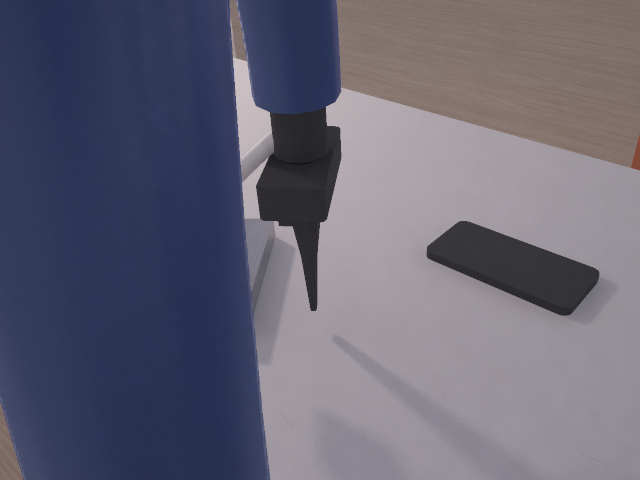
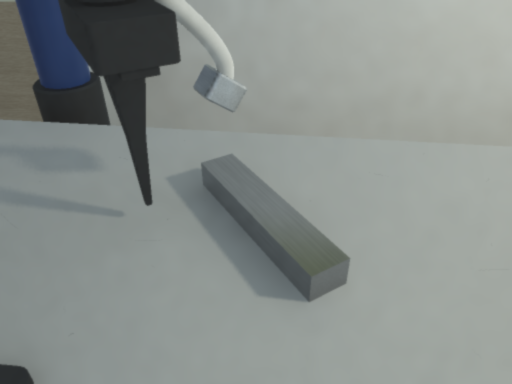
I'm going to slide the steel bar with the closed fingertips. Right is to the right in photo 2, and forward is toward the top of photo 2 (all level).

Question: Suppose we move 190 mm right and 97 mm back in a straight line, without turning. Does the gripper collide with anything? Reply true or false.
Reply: true
